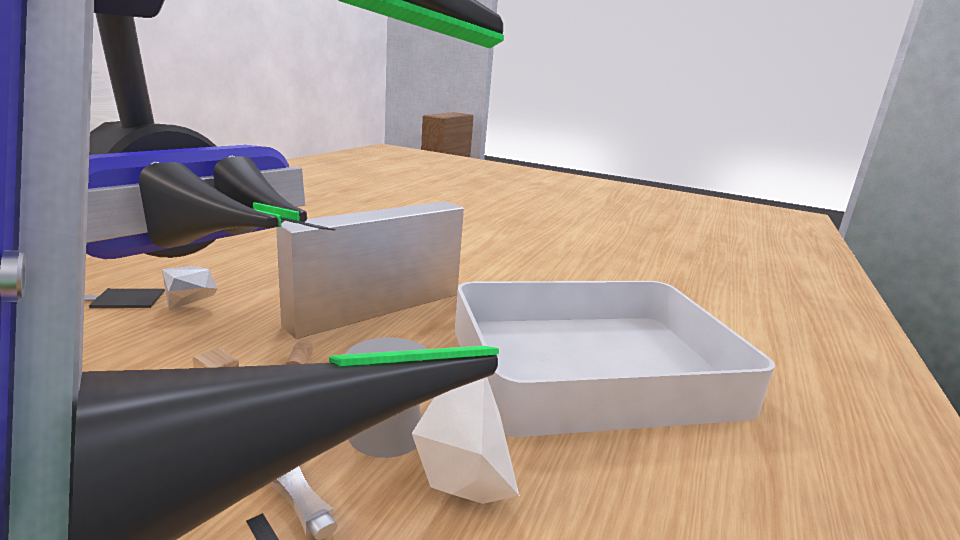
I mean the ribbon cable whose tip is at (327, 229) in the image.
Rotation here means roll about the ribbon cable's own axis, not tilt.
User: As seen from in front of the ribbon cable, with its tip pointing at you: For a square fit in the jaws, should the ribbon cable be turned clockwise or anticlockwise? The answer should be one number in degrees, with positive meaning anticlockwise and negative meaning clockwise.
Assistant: 15.4

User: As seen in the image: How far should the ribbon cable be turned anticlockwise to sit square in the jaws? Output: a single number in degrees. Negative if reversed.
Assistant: 15.4
